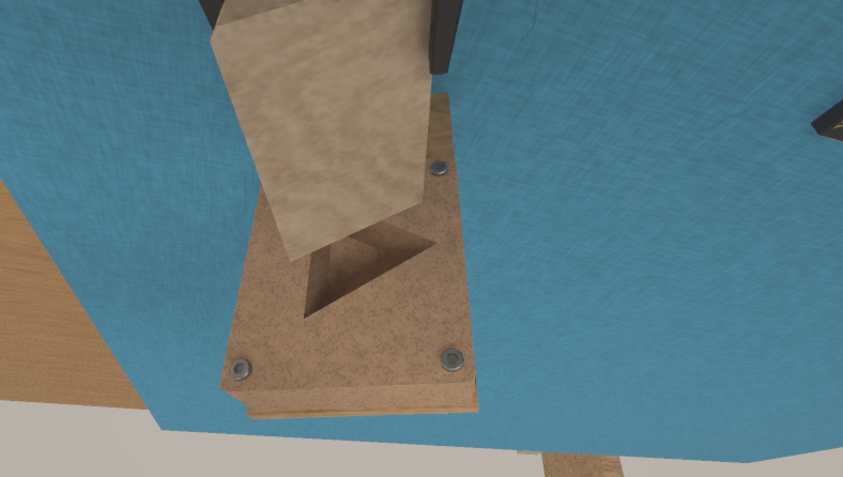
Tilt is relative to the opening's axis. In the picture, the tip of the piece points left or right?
left
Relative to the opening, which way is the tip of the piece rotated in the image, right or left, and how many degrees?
Left, 7 degrees
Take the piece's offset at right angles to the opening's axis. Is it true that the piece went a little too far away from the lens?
Yes
